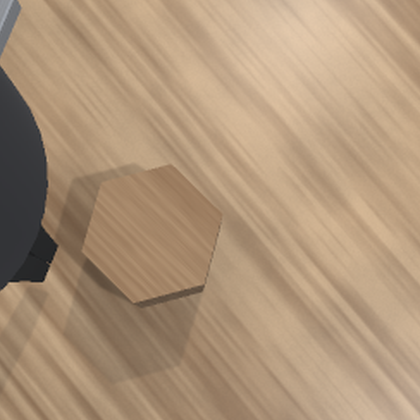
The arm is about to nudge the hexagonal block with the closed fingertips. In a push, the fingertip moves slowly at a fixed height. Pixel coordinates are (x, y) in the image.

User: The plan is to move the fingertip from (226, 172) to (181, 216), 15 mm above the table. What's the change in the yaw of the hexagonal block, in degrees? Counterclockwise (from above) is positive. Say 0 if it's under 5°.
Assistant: 0
